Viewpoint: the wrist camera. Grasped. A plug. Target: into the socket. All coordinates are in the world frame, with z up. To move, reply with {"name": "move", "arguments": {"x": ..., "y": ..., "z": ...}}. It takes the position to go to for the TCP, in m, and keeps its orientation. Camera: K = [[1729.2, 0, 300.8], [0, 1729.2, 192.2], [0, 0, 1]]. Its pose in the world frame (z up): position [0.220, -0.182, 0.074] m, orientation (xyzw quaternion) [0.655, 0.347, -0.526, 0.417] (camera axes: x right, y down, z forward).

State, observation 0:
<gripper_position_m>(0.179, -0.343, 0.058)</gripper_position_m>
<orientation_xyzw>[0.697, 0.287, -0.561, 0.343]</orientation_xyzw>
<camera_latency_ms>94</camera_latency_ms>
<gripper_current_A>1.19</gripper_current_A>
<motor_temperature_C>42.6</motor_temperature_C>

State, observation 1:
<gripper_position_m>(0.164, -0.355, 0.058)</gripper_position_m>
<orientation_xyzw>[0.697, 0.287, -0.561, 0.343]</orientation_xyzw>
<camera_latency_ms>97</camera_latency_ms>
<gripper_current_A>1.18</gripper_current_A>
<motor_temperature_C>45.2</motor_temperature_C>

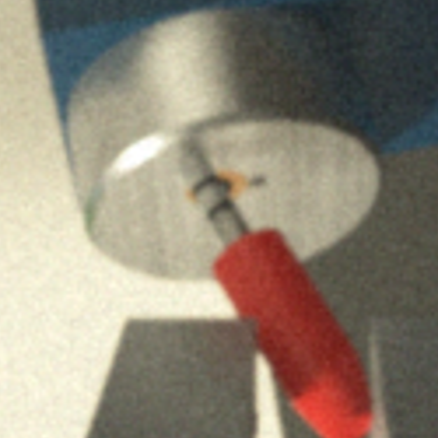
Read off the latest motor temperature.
45.2 C
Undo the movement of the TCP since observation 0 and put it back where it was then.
{"name": "move", "arguments": {"x": 0.179, "y": -0.343, "z": 0.058}}
